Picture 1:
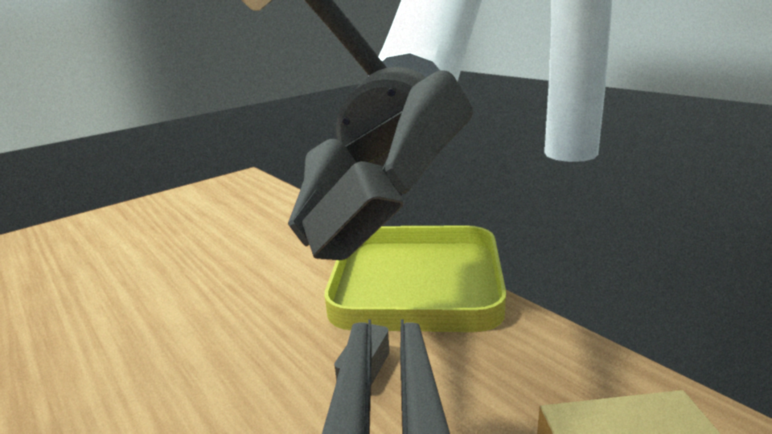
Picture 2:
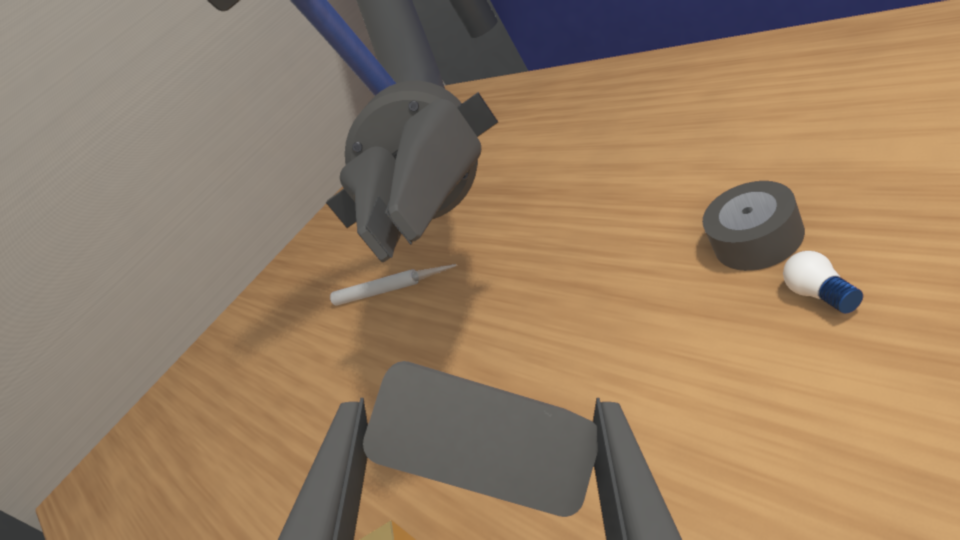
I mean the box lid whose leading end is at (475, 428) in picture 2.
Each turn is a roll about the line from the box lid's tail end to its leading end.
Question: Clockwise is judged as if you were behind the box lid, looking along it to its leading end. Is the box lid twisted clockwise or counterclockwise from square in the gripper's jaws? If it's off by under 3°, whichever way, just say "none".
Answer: Clockwise
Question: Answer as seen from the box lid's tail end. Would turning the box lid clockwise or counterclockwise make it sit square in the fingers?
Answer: Counterclockwise
